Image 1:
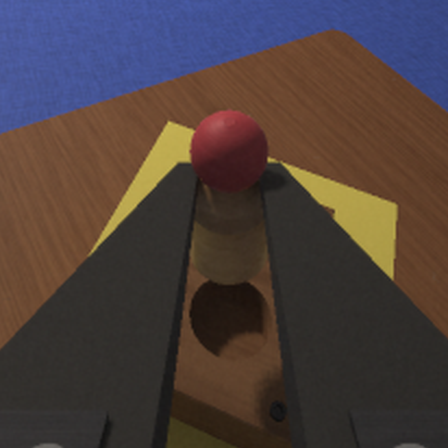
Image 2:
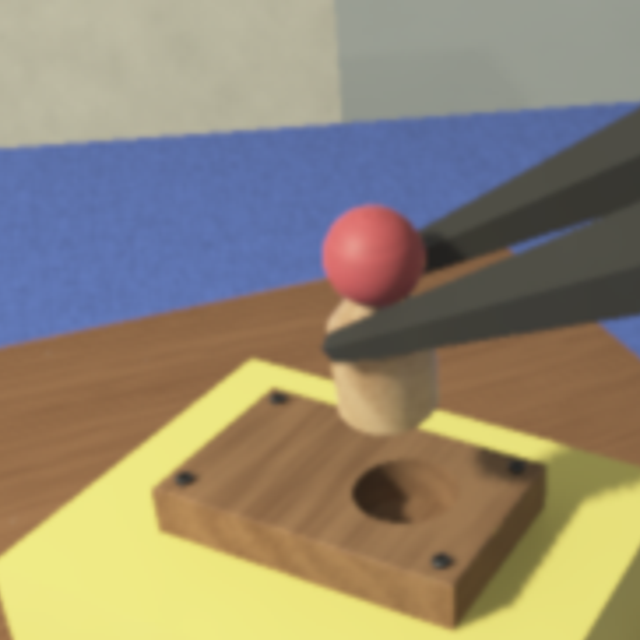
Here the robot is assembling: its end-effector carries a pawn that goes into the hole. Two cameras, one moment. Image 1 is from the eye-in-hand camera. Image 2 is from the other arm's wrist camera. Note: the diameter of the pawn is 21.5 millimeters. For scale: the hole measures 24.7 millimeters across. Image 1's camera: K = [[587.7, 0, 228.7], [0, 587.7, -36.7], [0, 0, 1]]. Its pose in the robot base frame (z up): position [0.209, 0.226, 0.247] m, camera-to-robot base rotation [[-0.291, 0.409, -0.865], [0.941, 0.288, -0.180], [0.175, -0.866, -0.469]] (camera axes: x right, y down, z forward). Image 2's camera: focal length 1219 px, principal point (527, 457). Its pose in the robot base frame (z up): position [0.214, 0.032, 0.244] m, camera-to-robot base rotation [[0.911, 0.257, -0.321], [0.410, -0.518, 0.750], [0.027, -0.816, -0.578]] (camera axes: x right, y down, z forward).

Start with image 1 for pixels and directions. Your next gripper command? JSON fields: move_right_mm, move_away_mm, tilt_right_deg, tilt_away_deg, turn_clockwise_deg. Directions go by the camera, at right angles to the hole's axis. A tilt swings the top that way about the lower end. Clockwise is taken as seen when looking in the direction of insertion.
{"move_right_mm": 5.7, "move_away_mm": -0.3, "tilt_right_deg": 10, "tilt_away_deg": 3, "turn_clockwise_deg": 0}
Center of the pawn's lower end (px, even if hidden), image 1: (229, 248)
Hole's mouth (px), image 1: (230, 315)
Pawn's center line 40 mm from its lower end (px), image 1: (229, 142)
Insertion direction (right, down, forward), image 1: [-0.18, 0.87, 0.47]
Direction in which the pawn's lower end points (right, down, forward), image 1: [0.00, 0.88, 0.48]
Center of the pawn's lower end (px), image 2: (388, 400)
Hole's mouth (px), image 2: (405, 490)
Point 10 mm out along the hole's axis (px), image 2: (404, 454)
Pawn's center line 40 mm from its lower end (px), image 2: (373, 244)
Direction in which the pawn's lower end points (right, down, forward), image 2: [-0.01, 0.70, 0.71]
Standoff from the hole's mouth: 28 mm
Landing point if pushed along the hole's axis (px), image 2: (393, 504)
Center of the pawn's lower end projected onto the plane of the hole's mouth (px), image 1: (212, 307)
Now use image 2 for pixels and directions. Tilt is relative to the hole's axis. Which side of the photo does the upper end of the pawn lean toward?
The left.
